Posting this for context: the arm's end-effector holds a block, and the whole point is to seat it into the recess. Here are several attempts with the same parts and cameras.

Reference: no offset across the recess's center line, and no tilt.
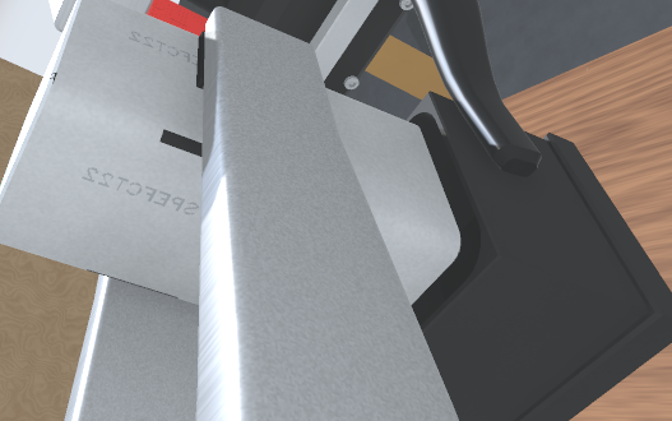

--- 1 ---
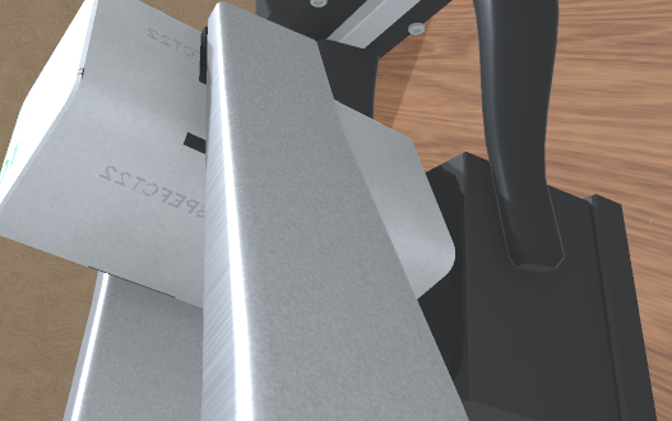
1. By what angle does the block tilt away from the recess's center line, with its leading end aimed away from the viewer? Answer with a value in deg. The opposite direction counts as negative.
6
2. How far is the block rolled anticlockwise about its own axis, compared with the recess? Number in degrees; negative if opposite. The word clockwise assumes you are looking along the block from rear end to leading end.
24
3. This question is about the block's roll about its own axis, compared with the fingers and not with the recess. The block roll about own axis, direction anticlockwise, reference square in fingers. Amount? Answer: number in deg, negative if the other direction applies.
0
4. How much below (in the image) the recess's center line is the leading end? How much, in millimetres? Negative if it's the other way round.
-7.6
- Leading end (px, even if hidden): [376, 242]

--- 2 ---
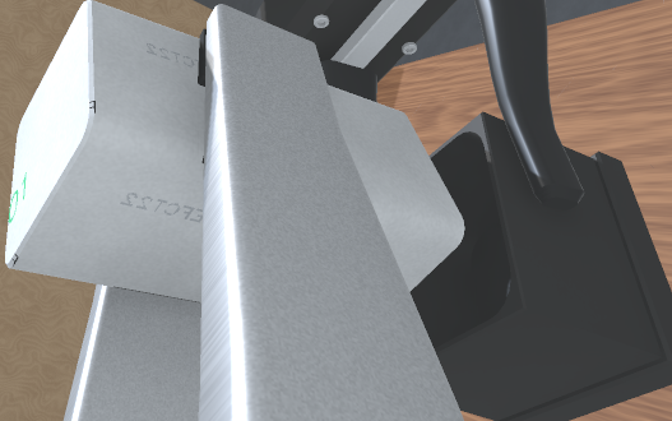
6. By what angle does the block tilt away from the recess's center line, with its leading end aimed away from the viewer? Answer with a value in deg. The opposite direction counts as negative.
10
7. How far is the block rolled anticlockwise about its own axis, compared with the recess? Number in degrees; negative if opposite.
13
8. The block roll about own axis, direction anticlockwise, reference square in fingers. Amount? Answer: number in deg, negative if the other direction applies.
0
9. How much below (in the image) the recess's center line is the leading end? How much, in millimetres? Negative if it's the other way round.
-2.4
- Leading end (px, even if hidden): [382, 217]

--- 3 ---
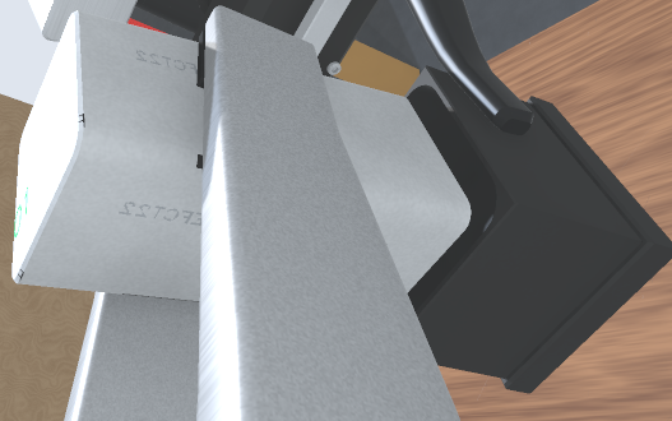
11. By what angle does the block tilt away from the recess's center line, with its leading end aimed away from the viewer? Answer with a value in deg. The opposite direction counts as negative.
4
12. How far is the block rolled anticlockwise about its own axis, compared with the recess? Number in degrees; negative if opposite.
-3
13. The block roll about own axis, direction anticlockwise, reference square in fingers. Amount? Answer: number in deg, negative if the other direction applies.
0
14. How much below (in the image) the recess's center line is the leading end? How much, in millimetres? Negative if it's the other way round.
1.7
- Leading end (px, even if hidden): [390, 204]

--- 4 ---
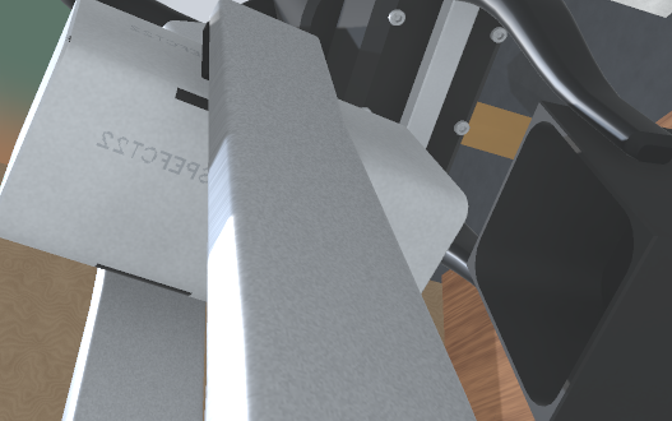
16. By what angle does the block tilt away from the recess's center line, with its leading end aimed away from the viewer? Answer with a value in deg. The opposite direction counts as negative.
12
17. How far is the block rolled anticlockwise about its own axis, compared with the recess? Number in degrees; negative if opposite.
7
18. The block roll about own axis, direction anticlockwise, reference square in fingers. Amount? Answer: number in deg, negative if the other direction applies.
16
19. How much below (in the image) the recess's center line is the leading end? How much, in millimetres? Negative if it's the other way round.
1.8
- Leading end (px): [392, 231]

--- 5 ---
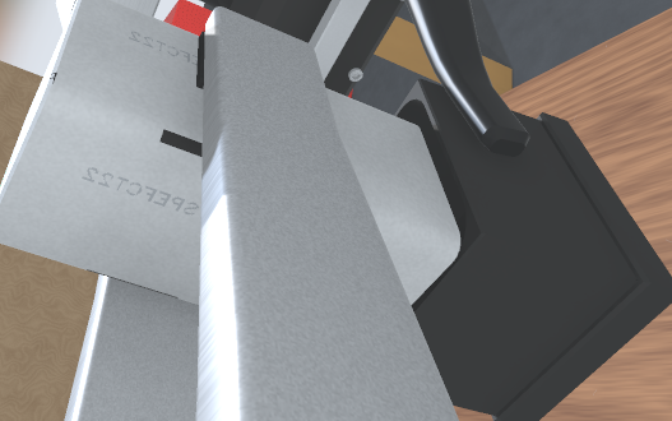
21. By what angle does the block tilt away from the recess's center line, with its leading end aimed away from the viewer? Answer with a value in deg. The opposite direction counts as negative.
3
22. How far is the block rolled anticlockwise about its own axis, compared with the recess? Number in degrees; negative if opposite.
0
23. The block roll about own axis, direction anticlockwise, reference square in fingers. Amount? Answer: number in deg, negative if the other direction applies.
0
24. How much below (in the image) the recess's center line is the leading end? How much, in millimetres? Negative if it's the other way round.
2.8
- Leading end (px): [389, 235]

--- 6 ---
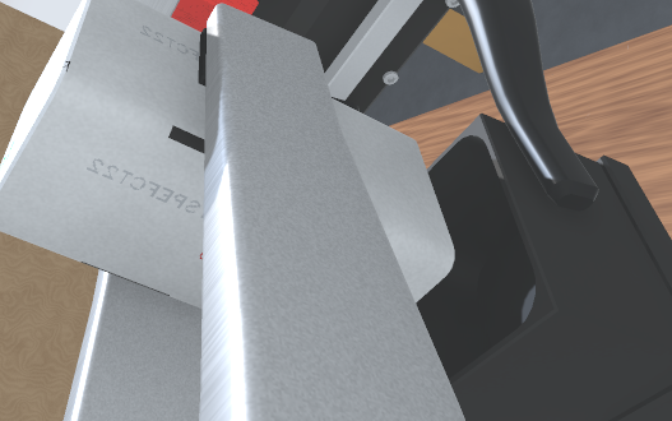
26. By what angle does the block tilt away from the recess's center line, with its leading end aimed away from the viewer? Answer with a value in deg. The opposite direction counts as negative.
2
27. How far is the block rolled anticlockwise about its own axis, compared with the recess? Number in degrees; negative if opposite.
5
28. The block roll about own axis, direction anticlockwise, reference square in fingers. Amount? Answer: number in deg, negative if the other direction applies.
0
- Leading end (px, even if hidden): [380, 246]

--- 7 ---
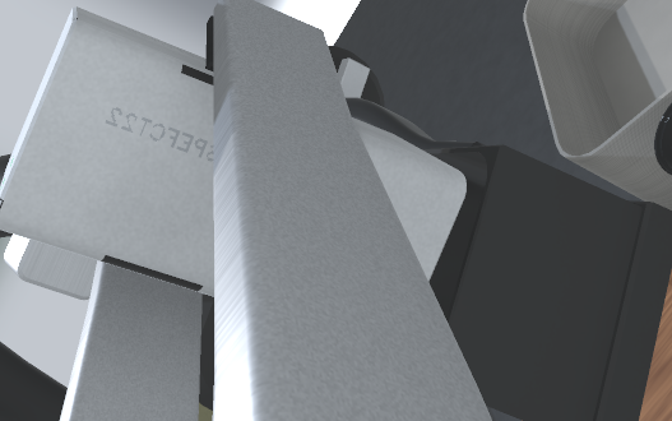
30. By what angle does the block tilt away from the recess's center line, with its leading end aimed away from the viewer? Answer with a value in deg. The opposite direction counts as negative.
7
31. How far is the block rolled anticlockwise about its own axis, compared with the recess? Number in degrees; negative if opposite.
-15
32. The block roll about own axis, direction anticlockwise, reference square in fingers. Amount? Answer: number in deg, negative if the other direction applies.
28
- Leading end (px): [391, 232]
